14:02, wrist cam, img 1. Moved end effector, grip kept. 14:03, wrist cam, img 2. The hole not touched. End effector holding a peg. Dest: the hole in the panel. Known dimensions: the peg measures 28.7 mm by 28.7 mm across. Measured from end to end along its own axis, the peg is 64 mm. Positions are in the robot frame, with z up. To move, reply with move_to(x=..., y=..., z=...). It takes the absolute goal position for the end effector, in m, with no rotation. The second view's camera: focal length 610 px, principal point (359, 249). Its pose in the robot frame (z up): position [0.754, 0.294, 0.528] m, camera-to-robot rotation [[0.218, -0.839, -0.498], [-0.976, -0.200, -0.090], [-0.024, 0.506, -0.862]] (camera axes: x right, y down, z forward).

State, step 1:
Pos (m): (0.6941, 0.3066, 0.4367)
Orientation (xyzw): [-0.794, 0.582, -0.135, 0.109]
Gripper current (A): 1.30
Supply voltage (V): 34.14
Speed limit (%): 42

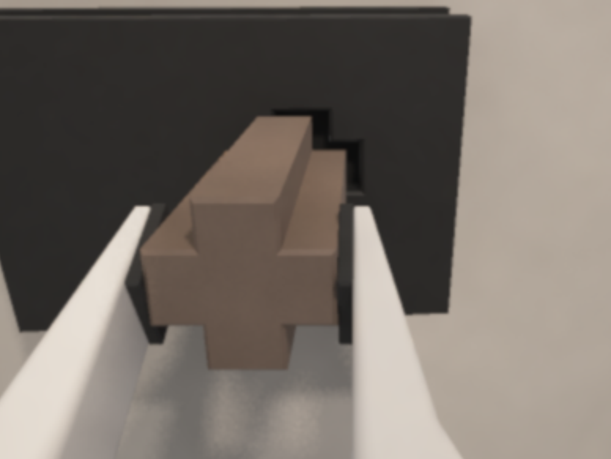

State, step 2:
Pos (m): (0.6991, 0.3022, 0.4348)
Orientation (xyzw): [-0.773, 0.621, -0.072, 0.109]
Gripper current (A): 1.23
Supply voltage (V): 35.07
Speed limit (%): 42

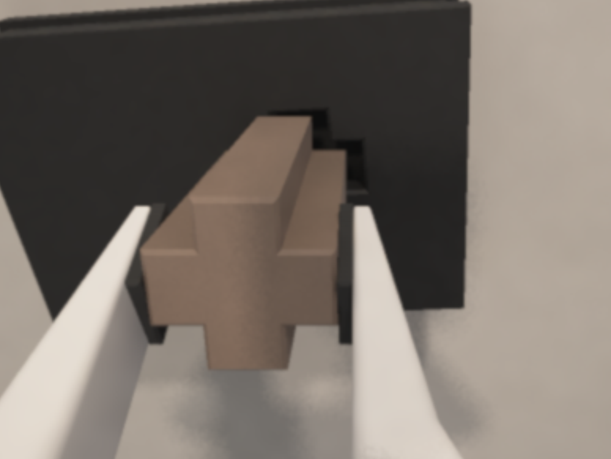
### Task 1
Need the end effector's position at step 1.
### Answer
(0.6941, 0.3066, 0.4367)

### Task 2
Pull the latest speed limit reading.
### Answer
42%
